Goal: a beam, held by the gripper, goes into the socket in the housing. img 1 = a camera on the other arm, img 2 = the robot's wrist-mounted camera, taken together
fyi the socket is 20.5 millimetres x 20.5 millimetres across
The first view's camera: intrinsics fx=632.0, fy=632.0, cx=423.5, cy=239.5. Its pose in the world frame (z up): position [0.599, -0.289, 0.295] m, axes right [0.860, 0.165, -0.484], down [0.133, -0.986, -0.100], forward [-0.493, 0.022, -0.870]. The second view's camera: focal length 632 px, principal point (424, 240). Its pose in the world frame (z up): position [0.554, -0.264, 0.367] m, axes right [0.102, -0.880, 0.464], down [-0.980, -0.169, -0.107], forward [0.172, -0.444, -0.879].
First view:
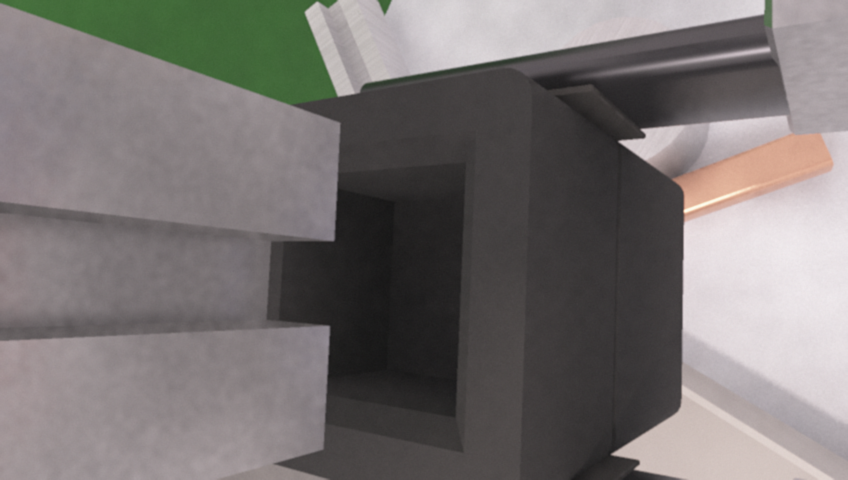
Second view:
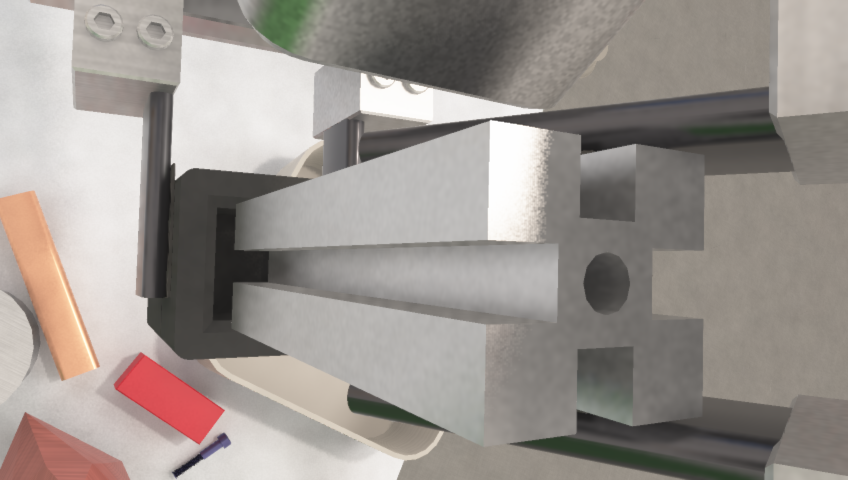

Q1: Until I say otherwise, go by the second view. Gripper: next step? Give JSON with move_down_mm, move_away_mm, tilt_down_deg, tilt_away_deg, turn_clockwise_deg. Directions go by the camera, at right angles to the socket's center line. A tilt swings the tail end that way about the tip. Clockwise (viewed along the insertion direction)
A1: {"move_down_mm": -0.2, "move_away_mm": -0.1, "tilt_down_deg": 0, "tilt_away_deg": 0, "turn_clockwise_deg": 0}
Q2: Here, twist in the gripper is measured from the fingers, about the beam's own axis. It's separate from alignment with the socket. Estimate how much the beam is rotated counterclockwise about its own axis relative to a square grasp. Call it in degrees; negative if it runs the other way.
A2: 1
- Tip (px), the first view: (225, 278)
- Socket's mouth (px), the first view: (347, 283)
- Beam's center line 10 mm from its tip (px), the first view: (82, 273)
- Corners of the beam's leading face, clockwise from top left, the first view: (151, 149), (340, 122), (323, 449), (132, 403)
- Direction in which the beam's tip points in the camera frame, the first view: [0.56, 0.08, 0.83]
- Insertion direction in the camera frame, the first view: [0.56, 0.09, 0.83]
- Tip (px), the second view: (294, 267)
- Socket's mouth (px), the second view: (273, 265)
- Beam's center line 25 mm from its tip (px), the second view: (350, 270)
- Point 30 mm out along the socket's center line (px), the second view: (329, 267)
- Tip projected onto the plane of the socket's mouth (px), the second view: (274, 266)
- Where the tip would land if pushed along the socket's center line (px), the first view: (345, 283)
